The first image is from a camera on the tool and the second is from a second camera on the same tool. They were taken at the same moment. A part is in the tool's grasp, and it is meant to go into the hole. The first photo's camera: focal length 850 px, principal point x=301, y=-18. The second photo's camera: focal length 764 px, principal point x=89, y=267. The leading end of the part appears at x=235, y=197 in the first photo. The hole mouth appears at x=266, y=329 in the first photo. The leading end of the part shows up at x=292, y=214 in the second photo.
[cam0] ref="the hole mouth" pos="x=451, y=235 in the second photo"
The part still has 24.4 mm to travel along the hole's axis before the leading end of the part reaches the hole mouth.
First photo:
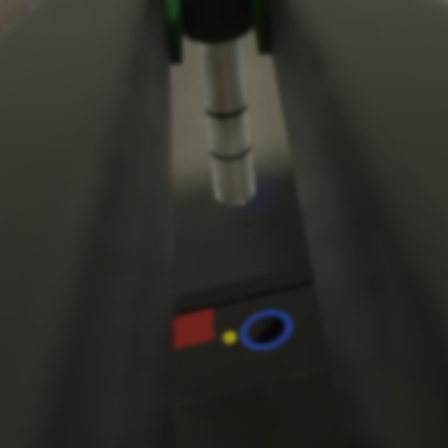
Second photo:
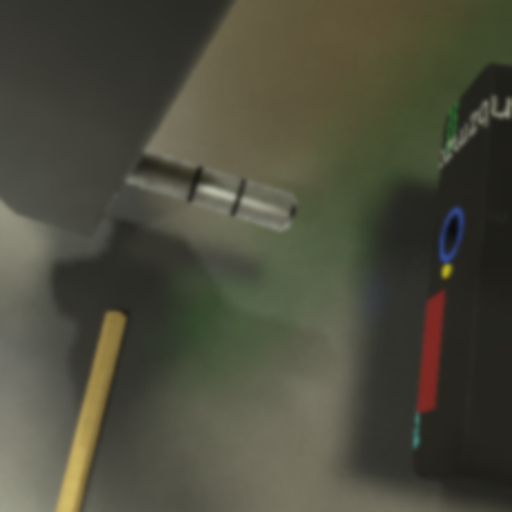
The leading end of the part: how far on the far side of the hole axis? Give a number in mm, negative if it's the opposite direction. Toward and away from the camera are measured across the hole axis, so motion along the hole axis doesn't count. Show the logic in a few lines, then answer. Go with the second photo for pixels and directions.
The second photo: tip at x=292, y=214, hole at x=451, y=235
The first photo: tip at x=235, y=197, hole at x=266, y=329
Let g be the gap along the axis, d the offset away from the second photo's camera, and s the offset downward in the second photo
s ≈ 1.2 mm
In the second photo it looks 24.1 mm out along the axis: 0.95 g + 0.31 d = 24.1
In the first photo it looks 0.3 mm across the axis (right is positive): 0.46 d - 0.89 s = 0.3
Solving: g = 24.4 mm, d = 3.0 mm
Answer: 3.0

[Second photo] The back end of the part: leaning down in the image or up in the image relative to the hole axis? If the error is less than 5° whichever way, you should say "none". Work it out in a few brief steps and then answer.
Tip at x=292, y=214
20 mm back along its center line: x=177, y=179
If it were straight, that would be at x=174, y=193
The difference has a component of 15.2 px up in the image
At about 5.95 px/mm, that's 15.2 / 5.95 = 2.6 mm
Its back end leans asin(2.6 / 20) = 7° that way, so its tip points down in the image
Answer: Up
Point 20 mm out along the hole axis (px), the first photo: x=241, y=231
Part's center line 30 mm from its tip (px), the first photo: x=218, y=29
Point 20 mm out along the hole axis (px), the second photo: x=324, y=212
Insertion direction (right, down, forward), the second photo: [0.98, 0.18, -0.12]
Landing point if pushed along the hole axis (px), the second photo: x=443, y=241
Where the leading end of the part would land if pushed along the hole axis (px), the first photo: x=265, y=316
